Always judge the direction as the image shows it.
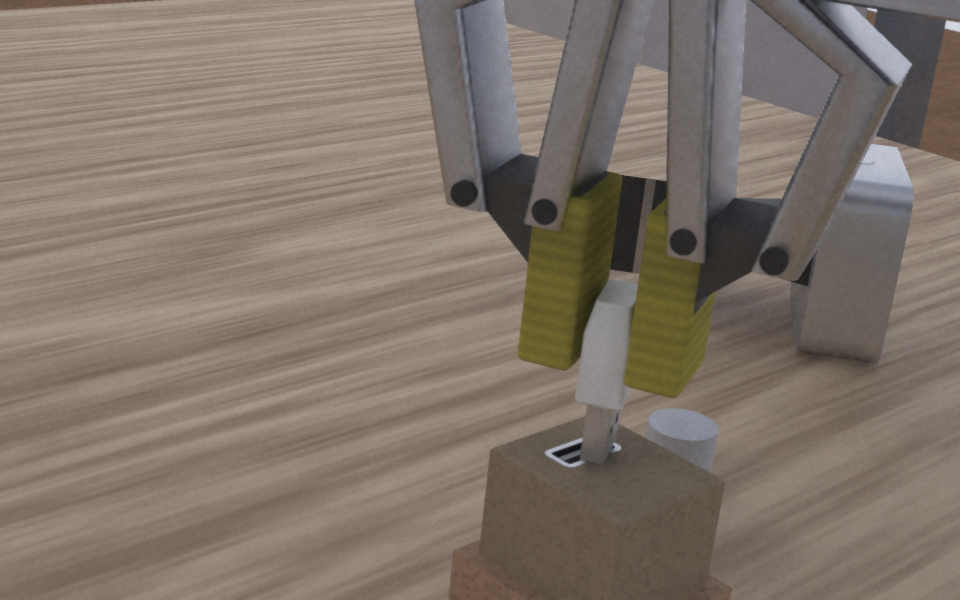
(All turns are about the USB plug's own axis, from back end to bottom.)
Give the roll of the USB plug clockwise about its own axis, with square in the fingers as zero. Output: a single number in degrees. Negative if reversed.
-6

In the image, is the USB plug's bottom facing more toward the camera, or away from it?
Away

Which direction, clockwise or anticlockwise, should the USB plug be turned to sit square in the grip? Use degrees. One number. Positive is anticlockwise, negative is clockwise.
-6
